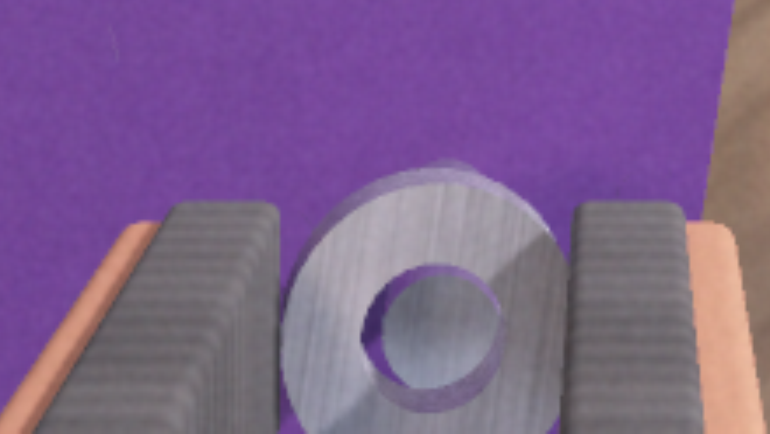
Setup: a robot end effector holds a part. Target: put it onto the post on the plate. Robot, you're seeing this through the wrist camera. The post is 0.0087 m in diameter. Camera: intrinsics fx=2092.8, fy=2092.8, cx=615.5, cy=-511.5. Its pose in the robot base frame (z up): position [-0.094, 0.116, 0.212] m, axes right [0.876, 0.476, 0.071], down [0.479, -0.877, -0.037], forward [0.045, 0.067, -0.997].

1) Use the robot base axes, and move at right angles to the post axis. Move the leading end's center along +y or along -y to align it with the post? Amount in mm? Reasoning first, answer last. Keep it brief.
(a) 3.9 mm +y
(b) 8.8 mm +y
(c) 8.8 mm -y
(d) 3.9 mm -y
Move right ≈ 1.0 mm, along [0.90, 0.44, 0.00]
Move to the far side ≈ 4.8 mm, along [0.44, -0.90, 0.00]
y: 1.0 × 0.44 + 4.8 × -0.9 = -3.9 mm
Answer: d
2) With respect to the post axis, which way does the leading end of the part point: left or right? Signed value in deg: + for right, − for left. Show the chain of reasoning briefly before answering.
Leading end at (428, 316)
10 mm back along its center line: (439, 363)
If it were straight, that would be at (425, 371)
The difference has a component of 13.5 px right
At about 15.56 px/mm, that's 13.5 / 15.56 = 0.9 mm
Its rear end leans asin(0.9 / 10) = 5° that way, so its leading end points left
Answer: -5
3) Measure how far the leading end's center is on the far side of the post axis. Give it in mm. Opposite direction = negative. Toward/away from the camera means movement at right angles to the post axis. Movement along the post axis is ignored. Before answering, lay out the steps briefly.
Leading end at (428, 316), post at (441, 334)
Gap along the axis ≈ 9.8 mm
Pushed straight on, it lands at (430, 269)
Its miss has a component of 65.6 px to the near side
Scale that way ≈ 13.75 px/mm
Offset = 65.6 / 13.75 = 4.8 mm
Answer: -4.8
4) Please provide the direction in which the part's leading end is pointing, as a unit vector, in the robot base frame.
[-0.06, -0.08, -0.99]
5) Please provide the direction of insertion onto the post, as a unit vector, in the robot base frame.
[0.00, 0.00, -1.00]
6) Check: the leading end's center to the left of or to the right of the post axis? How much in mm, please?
left, 1.0 mm
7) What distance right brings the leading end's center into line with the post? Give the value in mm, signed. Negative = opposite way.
1.0
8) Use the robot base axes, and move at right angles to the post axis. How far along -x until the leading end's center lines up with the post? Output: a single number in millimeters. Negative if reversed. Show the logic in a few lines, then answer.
Move right ≈ 1.0 mm, along [0.90, 0.44, 0.00]
Move to the far side ≈ 4.8 mm, along [0.44, -0.90, 0.00]
x: 1.0 × 0.9 + 4.8 × 0.44 = 3.0 mm
Answer: -3.0
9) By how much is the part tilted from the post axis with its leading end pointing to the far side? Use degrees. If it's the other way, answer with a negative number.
3
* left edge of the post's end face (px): (382, 334)
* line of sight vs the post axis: 20°
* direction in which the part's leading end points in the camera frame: [-0.16, 0.08, 0.98]
